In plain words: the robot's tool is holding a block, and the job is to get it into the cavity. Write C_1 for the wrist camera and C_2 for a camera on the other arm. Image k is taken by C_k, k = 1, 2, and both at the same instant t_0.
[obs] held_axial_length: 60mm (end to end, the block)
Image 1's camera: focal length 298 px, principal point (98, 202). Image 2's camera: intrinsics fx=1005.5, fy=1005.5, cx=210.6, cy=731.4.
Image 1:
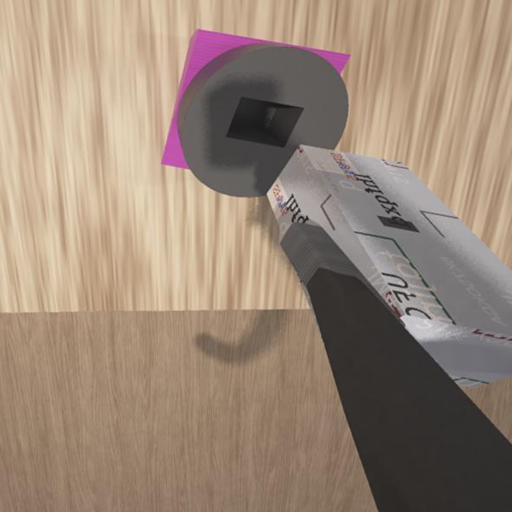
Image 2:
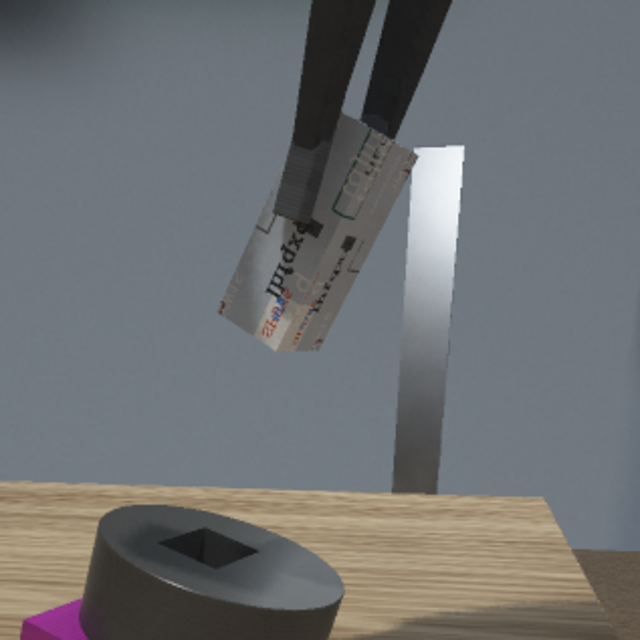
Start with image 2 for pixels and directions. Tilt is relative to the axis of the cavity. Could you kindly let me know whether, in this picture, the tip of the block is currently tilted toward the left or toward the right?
The tip is tilted toward the left.

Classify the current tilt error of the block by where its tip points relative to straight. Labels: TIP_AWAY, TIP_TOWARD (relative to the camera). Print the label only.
TIP_AWAY

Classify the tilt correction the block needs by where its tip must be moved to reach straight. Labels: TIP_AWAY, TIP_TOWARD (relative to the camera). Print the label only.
TIP_TOWARD

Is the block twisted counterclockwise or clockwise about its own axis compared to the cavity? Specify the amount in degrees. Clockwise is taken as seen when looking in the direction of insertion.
0°

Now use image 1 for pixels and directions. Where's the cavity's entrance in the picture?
(263, 123)

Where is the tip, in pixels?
(329, 179)

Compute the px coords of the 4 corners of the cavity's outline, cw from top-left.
(241, 96), (304, 107), (284, 147), (225, 137)

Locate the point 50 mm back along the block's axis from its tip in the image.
(413, 310)

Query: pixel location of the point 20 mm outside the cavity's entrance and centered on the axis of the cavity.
(276, 134)

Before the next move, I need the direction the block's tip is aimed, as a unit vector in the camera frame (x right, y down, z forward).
[0.16, -0.67, 0.72]

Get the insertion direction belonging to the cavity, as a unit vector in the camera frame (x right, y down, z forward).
[0.14, -0.51, 0.85]

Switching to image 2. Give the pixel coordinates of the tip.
(269, 332)

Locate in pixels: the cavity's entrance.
(210, 547)

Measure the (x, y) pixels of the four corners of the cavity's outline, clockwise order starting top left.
(156, 542), (205, 527), (260, 551), (215, 569)

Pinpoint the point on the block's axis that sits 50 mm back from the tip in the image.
(350, 164)

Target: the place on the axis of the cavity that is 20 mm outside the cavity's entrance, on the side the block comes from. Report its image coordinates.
(225, 491)

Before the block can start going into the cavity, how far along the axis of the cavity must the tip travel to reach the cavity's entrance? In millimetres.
71.4 mm

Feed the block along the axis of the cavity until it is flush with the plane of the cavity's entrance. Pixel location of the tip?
(210, 547)

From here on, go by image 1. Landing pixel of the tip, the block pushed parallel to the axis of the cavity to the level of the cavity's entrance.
(263, 123)

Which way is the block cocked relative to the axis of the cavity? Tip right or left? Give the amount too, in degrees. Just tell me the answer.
right, 1°
